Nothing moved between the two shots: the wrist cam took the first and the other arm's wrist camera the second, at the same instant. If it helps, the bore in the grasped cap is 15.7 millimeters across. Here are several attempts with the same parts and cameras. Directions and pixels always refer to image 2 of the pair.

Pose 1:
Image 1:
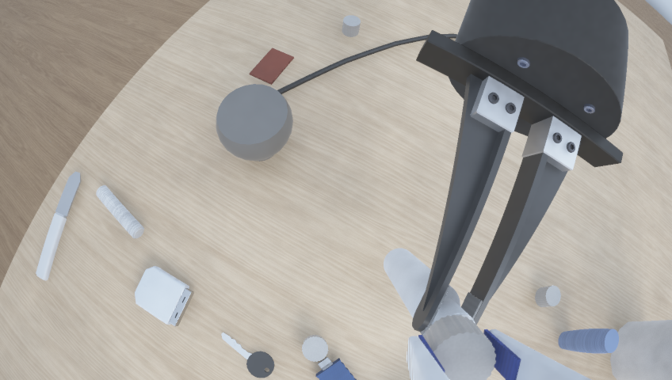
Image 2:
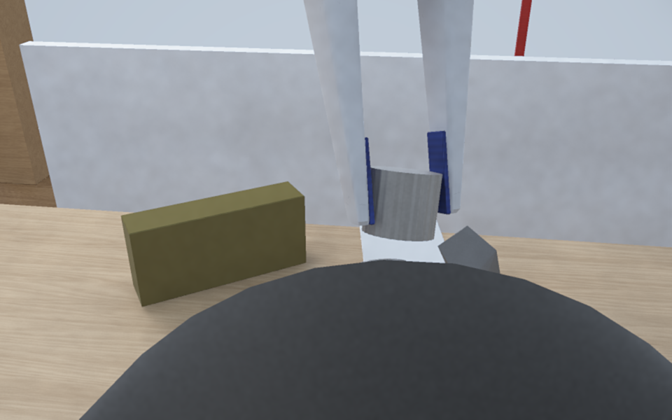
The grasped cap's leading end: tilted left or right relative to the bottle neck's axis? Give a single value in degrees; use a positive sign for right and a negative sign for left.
-9
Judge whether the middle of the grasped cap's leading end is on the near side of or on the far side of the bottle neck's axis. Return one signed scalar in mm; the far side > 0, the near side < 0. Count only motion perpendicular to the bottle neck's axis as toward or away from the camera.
2.1
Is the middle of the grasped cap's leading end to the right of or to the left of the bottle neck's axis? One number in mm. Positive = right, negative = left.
4.0
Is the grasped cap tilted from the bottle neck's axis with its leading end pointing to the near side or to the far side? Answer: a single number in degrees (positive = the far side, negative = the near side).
0
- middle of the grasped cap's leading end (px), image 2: [397, 233]

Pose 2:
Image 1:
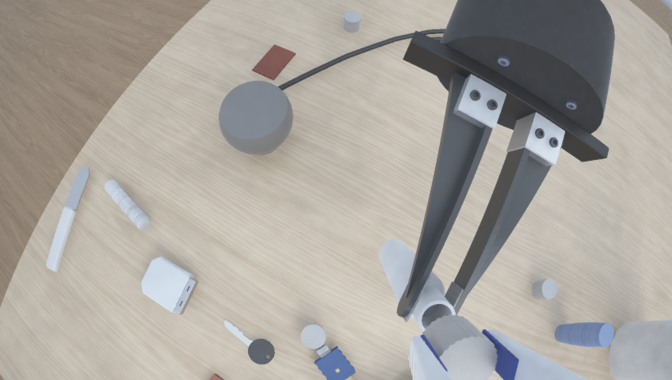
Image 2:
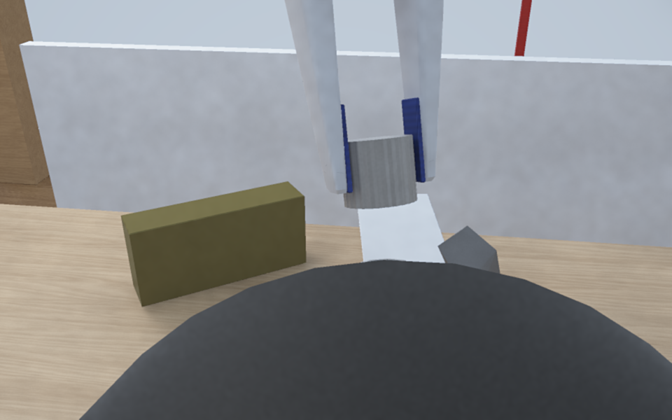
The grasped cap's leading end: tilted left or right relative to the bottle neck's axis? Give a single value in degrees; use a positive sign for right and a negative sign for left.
3
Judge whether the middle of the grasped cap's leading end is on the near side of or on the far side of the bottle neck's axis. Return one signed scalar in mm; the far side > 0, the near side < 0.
1.7
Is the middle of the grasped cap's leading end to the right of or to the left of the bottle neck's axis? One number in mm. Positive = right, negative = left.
-0.2
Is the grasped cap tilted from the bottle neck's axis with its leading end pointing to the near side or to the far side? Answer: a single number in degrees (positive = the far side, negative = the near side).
2
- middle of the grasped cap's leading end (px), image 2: [380, 202]

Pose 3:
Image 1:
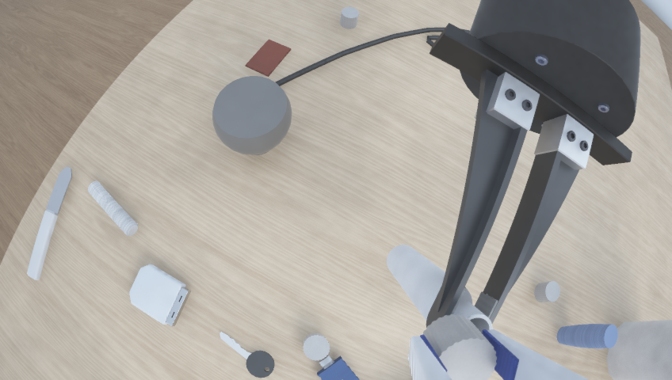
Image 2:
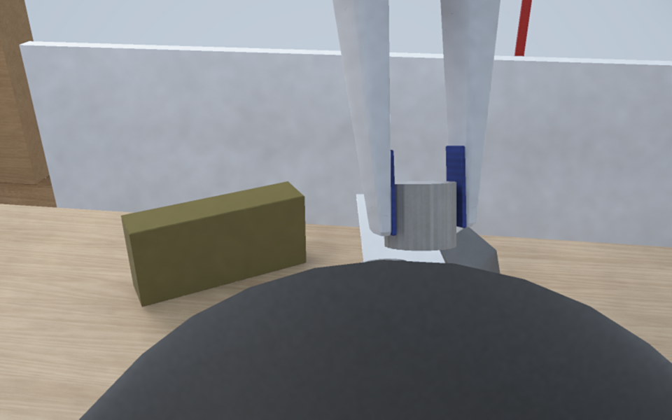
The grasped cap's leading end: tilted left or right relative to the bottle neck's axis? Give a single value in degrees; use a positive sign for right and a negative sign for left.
-1
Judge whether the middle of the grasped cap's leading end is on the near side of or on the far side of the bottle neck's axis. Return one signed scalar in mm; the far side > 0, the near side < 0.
4.9
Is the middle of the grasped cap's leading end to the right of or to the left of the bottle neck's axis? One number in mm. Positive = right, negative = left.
10.0
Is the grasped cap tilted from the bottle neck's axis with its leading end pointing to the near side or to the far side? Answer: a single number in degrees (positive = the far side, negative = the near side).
-2
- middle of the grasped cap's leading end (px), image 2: [420, 245]
